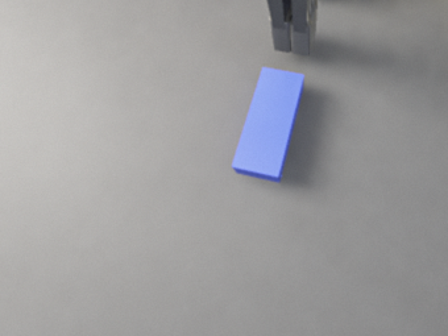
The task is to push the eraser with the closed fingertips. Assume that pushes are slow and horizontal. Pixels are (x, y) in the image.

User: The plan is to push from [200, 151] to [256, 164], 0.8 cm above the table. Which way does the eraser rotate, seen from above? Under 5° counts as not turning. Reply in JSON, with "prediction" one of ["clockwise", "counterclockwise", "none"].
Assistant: {"prediction": "counterclockwise"}
